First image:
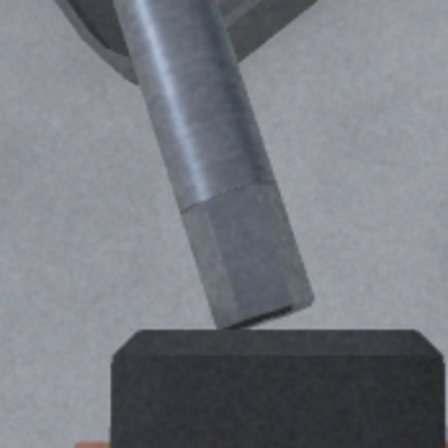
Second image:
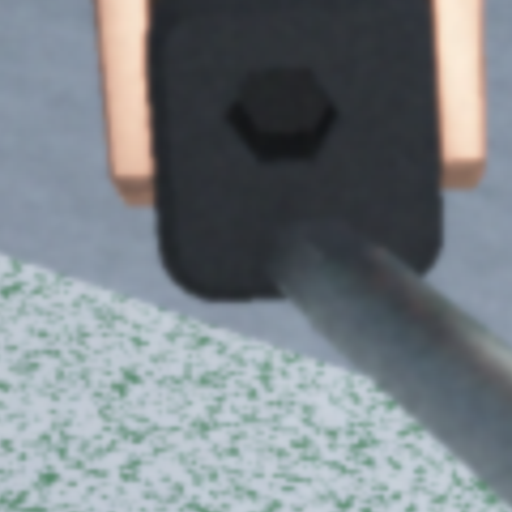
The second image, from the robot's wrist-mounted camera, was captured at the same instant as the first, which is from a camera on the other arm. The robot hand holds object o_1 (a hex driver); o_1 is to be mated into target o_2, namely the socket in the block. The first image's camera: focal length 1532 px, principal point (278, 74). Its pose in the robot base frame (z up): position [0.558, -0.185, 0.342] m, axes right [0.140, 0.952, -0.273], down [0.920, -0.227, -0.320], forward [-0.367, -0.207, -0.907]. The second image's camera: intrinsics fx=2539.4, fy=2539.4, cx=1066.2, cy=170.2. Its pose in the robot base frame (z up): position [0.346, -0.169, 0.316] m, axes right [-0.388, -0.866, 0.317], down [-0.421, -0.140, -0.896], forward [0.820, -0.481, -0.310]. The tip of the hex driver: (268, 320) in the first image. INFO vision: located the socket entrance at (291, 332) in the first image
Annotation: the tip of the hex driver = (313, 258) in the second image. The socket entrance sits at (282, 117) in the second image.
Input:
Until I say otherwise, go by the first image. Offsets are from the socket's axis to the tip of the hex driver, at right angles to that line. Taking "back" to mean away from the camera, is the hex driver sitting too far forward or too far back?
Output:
too far back
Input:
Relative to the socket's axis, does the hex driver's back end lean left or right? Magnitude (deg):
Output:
18° left
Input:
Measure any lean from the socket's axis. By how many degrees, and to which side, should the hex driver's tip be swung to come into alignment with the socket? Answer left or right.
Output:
18 degrees, left
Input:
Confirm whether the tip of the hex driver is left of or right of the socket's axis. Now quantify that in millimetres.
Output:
1.7 mm left
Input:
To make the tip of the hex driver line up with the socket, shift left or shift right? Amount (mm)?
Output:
1.7 mm right
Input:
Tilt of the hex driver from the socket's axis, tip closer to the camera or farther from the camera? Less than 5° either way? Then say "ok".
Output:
ok
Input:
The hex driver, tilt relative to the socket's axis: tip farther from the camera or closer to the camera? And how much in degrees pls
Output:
0°
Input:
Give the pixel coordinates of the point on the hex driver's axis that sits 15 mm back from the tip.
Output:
(209, 138)
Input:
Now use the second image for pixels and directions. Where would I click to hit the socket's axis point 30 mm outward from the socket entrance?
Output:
(271, 223)
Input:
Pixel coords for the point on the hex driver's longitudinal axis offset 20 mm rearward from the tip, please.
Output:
(398, 330)
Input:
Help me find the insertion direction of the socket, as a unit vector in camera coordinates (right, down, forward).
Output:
[-0.26, -0.26, 0.93]
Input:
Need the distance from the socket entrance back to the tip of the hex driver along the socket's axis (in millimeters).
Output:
1.2
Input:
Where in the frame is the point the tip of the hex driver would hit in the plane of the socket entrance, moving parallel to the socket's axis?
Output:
(313, 254)
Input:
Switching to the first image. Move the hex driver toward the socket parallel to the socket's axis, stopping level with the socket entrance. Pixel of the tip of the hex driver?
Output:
(268, 336)
